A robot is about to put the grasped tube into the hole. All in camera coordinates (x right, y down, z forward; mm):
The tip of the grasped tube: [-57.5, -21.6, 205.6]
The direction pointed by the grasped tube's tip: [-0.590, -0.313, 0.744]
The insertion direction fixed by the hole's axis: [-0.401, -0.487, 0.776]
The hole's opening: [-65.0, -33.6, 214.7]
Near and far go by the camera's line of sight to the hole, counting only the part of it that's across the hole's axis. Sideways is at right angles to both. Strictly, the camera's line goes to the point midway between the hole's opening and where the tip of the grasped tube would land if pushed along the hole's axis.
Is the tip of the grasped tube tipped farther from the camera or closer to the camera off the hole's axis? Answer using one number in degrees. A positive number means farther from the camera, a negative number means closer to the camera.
4
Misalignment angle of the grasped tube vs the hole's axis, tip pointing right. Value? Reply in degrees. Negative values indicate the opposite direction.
-14
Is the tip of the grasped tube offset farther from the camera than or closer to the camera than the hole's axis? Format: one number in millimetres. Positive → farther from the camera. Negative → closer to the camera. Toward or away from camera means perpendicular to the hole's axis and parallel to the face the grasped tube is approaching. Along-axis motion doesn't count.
5.5
